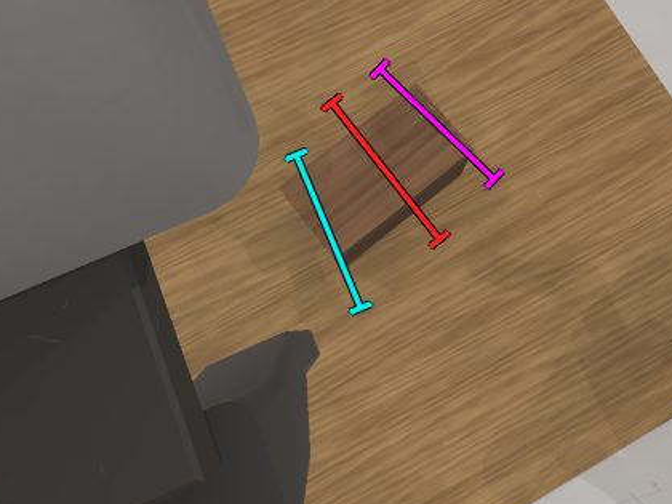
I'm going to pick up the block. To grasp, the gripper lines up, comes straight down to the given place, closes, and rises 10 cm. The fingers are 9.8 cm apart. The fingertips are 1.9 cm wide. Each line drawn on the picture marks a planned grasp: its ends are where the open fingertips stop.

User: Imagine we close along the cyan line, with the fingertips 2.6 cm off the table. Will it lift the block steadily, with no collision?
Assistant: Yes.
